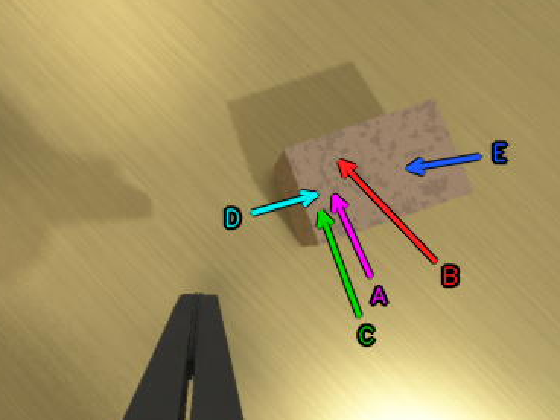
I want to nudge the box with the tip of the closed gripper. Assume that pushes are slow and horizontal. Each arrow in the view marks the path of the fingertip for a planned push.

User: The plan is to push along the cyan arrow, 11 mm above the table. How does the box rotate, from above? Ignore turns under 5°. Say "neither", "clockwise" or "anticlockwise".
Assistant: neither
